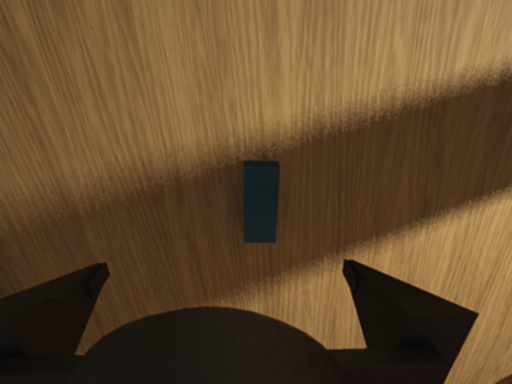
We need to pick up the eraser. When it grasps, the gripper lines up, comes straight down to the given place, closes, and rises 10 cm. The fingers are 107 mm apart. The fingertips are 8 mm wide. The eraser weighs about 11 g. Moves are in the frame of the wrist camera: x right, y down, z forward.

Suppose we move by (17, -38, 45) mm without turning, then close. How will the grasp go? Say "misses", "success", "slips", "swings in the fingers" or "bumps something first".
success

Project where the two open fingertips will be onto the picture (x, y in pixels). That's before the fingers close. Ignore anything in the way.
(175, 186) and (345, 185)

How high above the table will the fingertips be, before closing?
6 mm

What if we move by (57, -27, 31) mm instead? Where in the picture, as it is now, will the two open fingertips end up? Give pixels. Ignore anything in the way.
(239, 204) and (423, 203)

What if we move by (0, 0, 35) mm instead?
(142, 250) and (323, 248)

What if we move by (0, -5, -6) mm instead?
(99, 262) and (346, 258)

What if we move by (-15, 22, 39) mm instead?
(120, 285) and (296, 282)

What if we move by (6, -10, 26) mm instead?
(146, 236) and (338, 234)

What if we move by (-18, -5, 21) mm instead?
(96, 247) and (296, 245)
